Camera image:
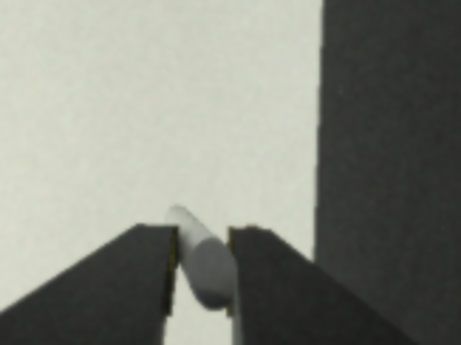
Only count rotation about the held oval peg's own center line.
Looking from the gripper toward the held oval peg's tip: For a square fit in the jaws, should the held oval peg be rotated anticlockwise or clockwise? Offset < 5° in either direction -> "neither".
clockwise

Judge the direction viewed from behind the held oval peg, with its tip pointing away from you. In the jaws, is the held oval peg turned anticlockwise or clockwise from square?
anticlockwise

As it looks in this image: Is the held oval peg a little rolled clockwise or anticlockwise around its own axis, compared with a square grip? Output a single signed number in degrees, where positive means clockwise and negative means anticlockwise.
-10
